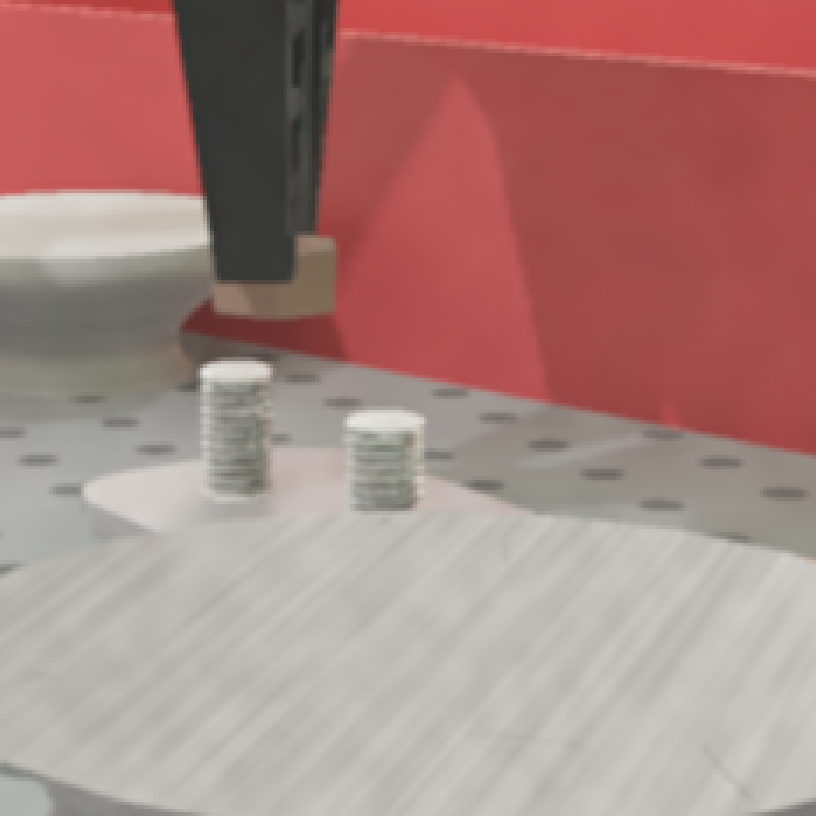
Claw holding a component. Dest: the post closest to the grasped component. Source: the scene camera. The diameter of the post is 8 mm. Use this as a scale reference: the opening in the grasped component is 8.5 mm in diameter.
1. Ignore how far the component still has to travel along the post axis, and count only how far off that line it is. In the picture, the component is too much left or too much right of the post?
Too much right
